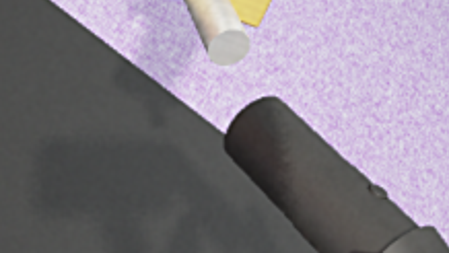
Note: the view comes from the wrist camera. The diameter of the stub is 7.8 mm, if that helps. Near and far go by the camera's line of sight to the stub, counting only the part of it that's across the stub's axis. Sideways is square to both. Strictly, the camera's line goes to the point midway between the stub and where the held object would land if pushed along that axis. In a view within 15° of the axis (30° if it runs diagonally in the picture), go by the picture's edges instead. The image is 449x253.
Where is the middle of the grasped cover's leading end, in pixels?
(253, 126)
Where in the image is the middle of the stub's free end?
(229, 48)
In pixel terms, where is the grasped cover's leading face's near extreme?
(245, 104)
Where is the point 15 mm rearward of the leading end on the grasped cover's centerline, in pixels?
(312, 184)
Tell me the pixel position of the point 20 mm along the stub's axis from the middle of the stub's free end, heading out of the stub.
(264, 123)
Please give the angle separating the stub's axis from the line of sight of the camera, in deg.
41
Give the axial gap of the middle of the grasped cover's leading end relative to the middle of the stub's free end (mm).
16
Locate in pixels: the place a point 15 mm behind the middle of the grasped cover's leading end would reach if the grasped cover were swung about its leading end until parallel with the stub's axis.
(283, 191)
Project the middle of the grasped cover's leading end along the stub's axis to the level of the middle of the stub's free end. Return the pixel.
(226, 67)
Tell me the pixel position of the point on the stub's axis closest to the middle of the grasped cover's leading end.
(256, 106)
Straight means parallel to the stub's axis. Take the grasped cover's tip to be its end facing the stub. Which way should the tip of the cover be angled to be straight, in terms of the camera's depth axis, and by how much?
Away from the camera, 10°
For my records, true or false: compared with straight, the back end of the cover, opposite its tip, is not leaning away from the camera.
False
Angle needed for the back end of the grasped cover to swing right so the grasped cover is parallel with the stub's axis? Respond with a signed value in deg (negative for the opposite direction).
-17
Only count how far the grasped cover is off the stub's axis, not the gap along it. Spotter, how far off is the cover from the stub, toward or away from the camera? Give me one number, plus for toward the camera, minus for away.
-4 mm
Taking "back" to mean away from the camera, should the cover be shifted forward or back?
forward
